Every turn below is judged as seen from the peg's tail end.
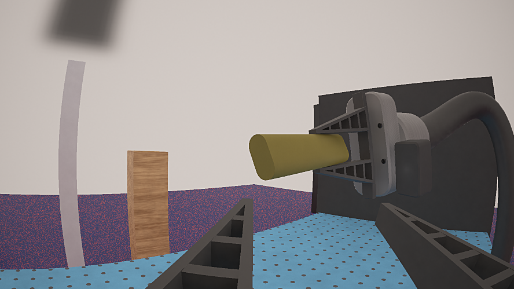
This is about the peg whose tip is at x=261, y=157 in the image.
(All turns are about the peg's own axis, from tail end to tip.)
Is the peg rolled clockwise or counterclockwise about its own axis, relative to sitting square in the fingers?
Clockwise
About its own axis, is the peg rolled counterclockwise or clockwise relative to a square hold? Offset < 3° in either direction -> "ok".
Clockwise
